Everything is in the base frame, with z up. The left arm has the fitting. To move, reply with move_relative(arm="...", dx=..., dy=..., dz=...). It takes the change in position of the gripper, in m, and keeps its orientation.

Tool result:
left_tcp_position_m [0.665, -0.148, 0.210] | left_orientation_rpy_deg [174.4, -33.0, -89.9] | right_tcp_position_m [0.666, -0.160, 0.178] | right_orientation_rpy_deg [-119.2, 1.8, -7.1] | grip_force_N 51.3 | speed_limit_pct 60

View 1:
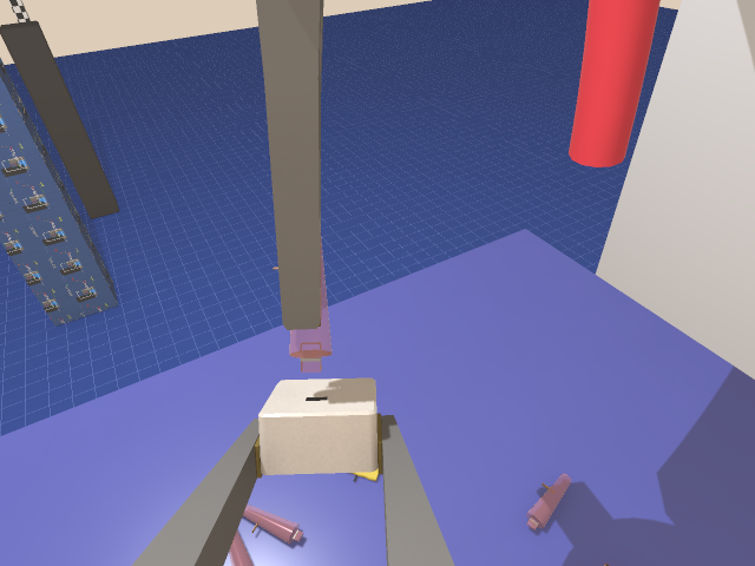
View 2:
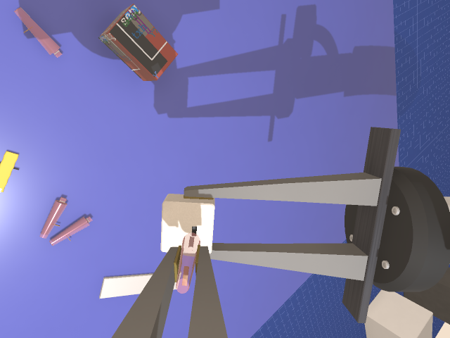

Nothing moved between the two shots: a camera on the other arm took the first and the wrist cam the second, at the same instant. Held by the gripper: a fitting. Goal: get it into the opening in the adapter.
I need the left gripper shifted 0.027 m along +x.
move_relative(arm="left", dx=0.027, dy=0.000, dz=0.000)

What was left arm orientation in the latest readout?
[174.4, -33.0, -89.9]
